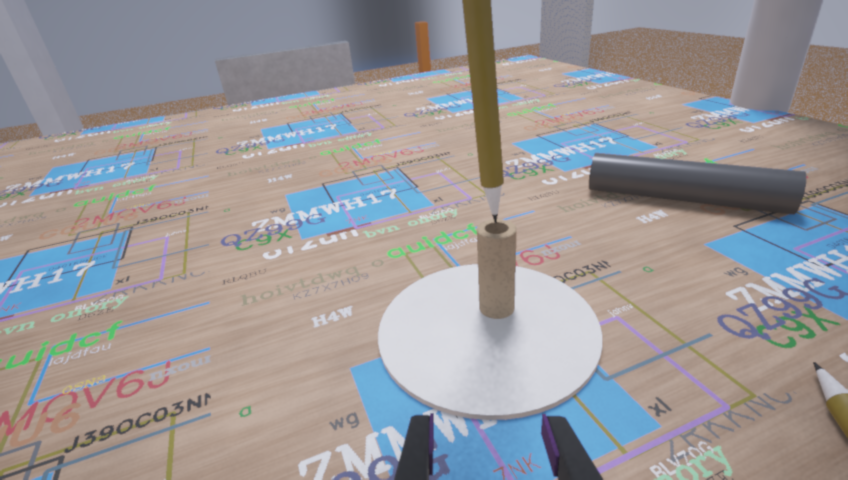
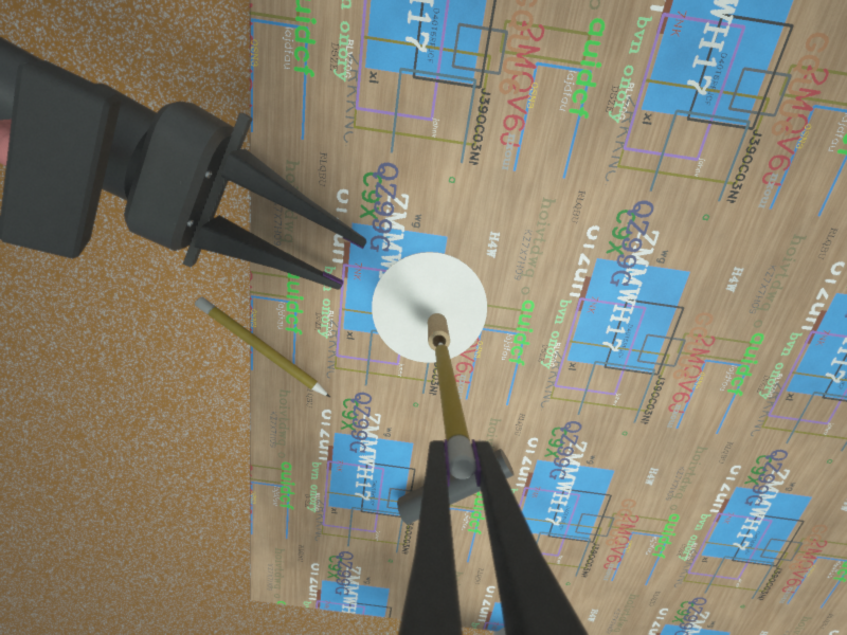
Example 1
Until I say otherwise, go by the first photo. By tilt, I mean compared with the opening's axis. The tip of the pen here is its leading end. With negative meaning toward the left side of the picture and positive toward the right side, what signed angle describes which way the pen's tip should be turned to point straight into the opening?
-4°
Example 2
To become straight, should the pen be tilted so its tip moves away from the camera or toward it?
It should be tilted so its tip moves toward the camera.
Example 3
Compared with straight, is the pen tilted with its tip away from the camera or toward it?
It's tilted with its tip away from the camera.
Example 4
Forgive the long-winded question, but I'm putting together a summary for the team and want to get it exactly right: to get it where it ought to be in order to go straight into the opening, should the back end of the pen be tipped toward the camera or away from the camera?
Away
